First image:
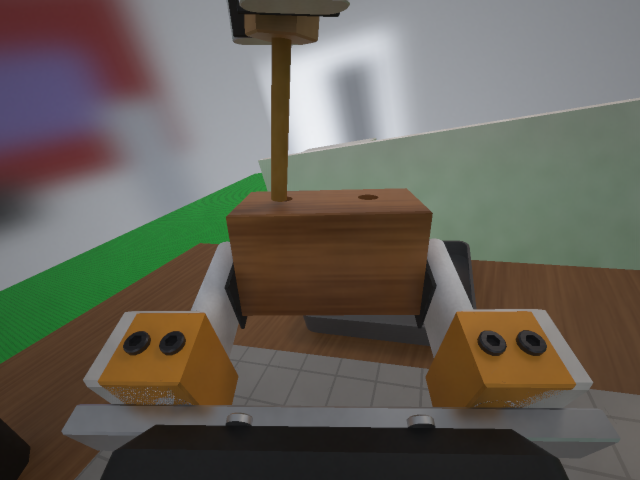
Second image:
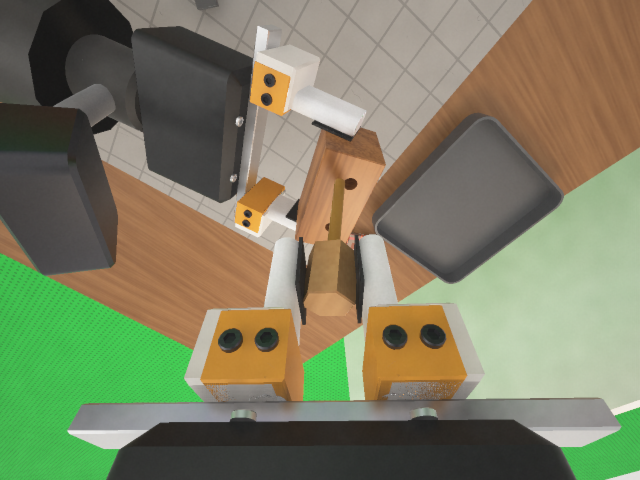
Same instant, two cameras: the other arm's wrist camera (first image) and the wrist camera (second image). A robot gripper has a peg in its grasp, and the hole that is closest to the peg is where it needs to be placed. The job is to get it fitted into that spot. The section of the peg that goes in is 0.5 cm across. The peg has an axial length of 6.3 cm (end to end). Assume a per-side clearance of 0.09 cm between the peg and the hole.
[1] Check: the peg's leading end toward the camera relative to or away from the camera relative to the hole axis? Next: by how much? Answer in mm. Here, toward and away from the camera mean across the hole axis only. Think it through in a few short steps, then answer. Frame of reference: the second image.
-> The second image: tip at (339,182), hole at (350,184)
The first image: tip at (278,199), hole at (282,199)
Let g be the gap along the axis, d the offset away from the second image's camera, and s the offset to the right in the second image
s ≈ -4.8 mm
In the second image it looks -1.4 mm out along the axis: 0.55 g + 0.83 d + 0.03 s = -1.4
In the first image it looks 0.1 mm out along the axis: 0.97 g + 0.07 d + 0.25 s = 0.1
Solving: g = 1.5 mm, d = -2.5 mm
Answer: toward, 2.5 mm
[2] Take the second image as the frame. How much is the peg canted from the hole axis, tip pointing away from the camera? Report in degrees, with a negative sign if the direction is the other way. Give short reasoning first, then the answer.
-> Tip at (339,182)
50 mm back along its center line: (330,271)
If it were straight, that would be at (346,263)
The difference has a component of 7.0 px away from the camera
At about 1.89 px/mm, that's 7.0 / 1.89 = 3.7 mm
Its back end leans asin(3.7 / 50) = 4° that way, so its tip points toward the camera
Answer: -4
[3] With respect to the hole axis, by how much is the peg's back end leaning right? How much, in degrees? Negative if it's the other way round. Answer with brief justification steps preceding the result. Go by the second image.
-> Tip at (339,182)
50 mm back along its center line: (330,271)
If it were straight, that would be at (346,263)
The difference has a component of 16.3 px left
At about 2.9 px/mm, that's 16.3 / 2.9 = 5.6 mm
Its back end leans asin(5.6 / 50) = 6° that way, so its tip points right
Answer: -6
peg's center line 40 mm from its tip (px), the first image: (281,48)
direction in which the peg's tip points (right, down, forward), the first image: [-0.08, 0.88, 0.46]
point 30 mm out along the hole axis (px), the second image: (355,226)
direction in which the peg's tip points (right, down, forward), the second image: [0.11, -0.75, 0.65]
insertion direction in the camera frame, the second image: [0.01, -0.70, 0.72]
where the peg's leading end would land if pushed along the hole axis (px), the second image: (339,180)
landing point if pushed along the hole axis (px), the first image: (279,203)
